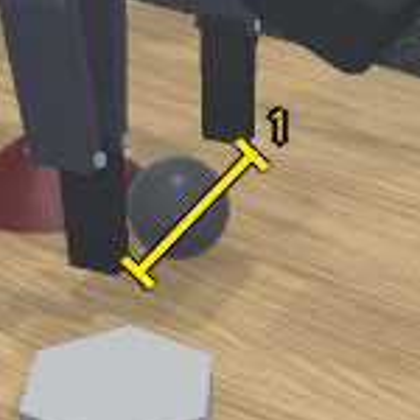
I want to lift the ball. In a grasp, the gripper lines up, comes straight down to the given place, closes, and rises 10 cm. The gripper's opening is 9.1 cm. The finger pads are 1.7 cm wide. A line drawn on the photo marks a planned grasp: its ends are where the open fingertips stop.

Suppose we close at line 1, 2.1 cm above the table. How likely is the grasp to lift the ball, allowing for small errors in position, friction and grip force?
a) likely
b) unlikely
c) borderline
a
